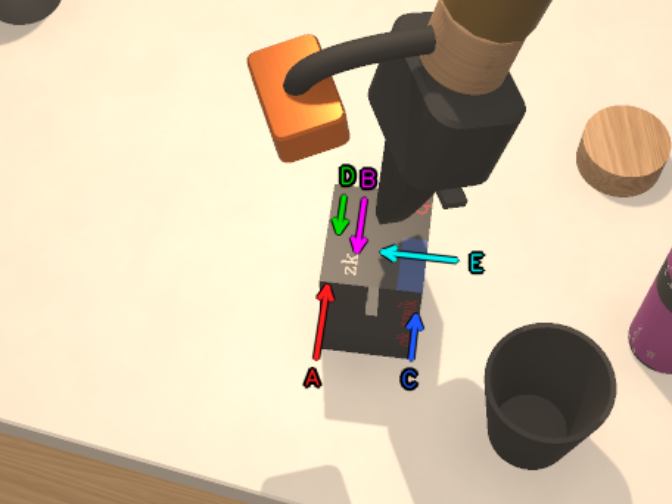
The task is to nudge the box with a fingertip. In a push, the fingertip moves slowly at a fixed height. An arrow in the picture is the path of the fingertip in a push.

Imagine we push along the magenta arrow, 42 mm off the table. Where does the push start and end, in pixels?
From (364, 199) to (357, 250)

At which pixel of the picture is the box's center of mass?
(375, 275)

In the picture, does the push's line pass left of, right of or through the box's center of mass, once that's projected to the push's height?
Left of it

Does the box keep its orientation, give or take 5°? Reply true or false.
false
